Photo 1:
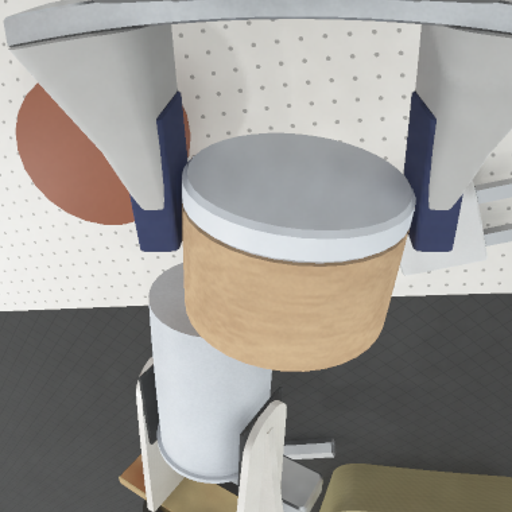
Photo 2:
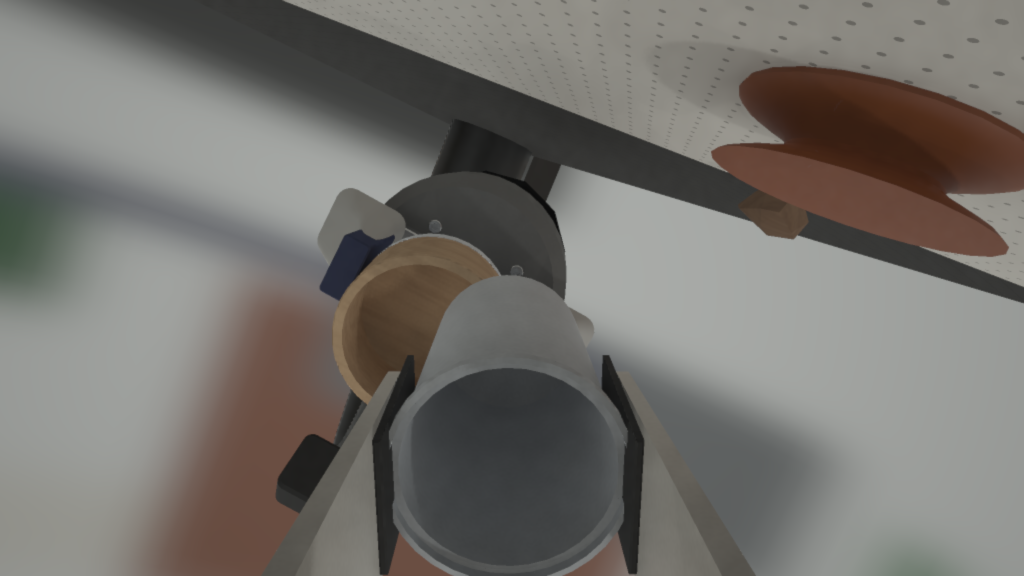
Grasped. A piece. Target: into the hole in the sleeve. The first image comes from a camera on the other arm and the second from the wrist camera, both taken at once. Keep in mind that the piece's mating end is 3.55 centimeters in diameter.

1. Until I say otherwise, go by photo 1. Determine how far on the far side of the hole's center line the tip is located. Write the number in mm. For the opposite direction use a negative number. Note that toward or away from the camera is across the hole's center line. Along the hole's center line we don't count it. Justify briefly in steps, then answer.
Photo 1: tip at (213, 294), hole at (285, 299)
Photo 2: tip at (508, 343), hole at (420, 341)
Let g be the gap along the axis, d the offset away from photo 1's camera, and s the offset to the right in photo 1
s ≈ -18.5 mm
In photo 1 it looks 0.8 mm out along the axis: 0.78 g - 0.62 d - 0.06 s = 0.8
In photo 2 it looks -7.1 mm out along the axis: 0.34 g - 0.93 d - 0.15 s = -7.1
Solving: g = 11.3 mm, d = 14.8 mm
Final answer: 14.8
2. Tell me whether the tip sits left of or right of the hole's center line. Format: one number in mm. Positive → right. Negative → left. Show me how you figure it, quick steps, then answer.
Tip at (213, 294), hole at (285, 299)
Gap along the axis ≈ 11.2 mm
Pushed straight in, it lands at (213, 260)
Its miss has a component of 74.5 px left
Scale that way ≈ 4.02 px/mm
Offset = 74.5 / 4.02 = 18.5 mm
Final answer: -18.5
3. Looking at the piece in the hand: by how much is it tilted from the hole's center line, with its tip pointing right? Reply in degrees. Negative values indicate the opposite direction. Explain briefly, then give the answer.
Tip at (213, 294)
50 mm back along its center line: (213, 411)
If it were straight, that would be at (214, 410)
The difference has a component of 0.5 px left
At about 2.94 px/mm, that's 0.5 / 2.94 = 0.2 mm
Its back end leans asin(0.2 / 50) = 0° that way
Final answer: 0
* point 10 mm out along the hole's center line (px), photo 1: (282, 330)
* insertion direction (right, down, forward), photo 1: [0.10, -0.77, -0.63]
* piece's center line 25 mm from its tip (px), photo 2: (508, 382)
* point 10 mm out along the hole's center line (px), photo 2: (415, 354)
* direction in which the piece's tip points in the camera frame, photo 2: [-0.01, -0.25, 0.97]
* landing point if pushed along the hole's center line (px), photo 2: (508, 330)
